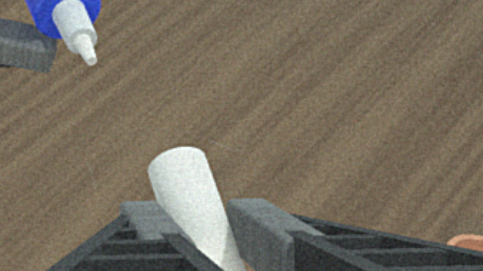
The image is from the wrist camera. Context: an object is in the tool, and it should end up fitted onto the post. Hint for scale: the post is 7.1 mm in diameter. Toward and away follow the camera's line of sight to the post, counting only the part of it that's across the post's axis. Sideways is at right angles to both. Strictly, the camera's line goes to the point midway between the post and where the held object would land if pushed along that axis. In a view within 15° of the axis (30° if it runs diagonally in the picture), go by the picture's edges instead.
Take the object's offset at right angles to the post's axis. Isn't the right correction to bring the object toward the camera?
No
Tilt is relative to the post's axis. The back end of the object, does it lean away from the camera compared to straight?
Yes
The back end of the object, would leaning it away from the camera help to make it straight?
No
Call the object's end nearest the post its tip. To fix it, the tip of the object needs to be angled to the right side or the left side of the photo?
It needs to be angled to the left side.
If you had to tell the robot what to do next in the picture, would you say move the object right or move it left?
I'd say move it left.
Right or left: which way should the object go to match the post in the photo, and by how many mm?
Left, 6 mm
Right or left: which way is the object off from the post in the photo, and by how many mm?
Right, 6 mm
